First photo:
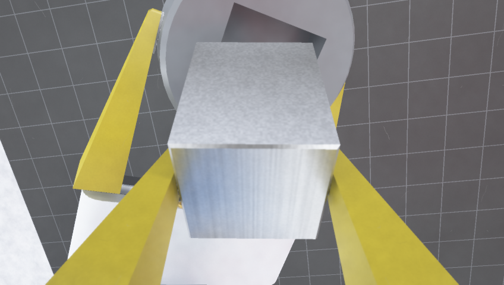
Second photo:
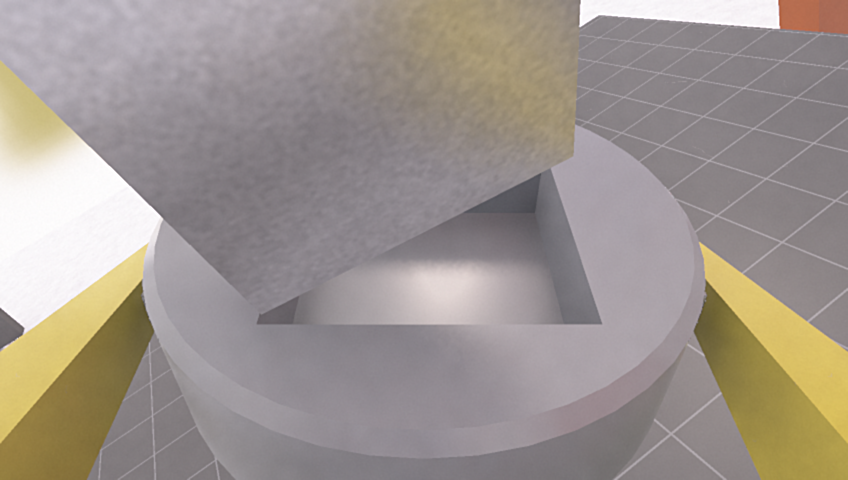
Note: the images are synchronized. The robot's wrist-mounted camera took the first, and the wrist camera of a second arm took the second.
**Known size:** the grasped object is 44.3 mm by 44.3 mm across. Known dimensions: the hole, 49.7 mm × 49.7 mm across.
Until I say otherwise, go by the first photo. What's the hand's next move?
Swing the grasped object's back end 17 degrees to the right and 13 degrees toward the top of the picture, pivoting on its leading end. Twist it 23 degrees clockwise, as seen from its back end. Shift the grasped object 11.1 mm to the right. Then push it straight in.

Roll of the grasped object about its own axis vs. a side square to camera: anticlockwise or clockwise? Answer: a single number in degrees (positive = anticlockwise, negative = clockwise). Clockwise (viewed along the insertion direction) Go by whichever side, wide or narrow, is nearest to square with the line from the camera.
0

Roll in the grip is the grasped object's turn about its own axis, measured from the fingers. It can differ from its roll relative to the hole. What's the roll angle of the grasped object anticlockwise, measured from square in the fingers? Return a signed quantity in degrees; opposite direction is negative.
0
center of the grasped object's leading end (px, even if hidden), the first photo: (254, 89)
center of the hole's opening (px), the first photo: (263, 72)
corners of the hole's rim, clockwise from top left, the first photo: (234, 2), (326, 38), (286, 127), (199, 106)
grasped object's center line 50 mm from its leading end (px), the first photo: (253, 178)
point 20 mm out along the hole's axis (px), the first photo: (278, 86)
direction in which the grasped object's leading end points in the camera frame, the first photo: [0.01, -0.68, 0.74]
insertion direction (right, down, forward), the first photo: [-0.29, -0.48, 0.83]
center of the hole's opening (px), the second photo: (428, 220)
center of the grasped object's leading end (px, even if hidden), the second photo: (360, 130)
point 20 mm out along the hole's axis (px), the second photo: (428, 117)
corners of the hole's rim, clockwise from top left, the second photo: (310, 150), (544, 150), (602, 324), (256, 324)
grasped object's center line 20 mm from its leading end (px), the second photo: (313, 15)
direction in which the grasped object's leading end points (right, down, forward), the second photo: [0.19, 0.53, 0.83]
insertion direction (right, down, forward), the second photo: [0.00, 0.78, 0.63]
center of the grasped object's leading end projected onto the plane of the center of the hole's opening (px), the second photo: (369, 236)
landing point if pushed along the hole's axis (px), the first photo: (241, 75)

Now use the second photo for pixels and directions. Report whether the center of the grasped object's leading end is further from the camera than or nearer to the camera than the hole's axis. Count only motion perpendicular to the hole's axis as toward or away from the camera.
nearer

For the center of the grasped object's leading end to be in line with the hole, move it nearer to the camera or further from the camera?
further
